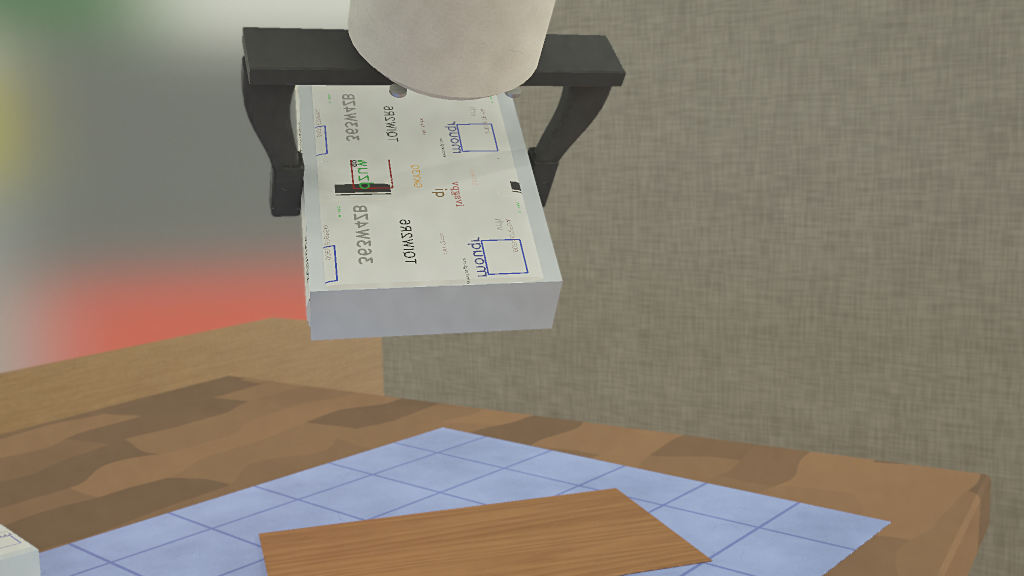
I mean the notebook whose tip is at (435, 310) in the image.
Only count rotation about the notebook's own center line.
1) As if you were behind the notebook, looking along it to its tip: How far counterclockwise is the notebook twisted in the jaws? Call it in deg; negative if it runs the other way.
-5
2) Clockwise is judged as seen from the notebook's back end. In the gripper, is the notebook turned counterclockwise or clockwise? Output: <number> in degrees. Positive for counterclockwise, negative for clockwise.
-5
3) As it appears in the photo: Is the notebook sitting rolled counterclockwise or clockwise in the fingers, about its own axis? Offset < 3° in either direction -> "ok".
Counterclockwise
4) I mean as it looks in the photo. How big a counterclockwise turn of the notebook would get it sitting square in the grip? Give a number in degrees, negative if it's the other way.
-5
